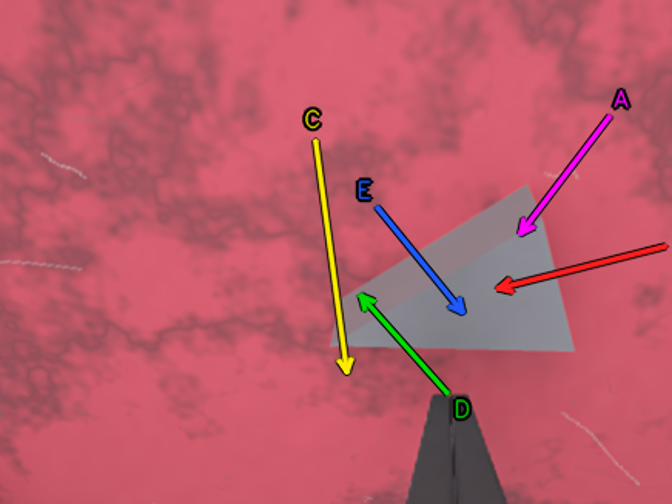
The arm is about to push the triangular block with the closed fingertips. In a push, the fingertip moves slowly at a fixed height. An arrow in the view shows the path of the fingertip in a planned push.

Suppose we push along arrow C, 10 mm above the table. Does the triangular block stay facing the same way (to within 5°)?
No.
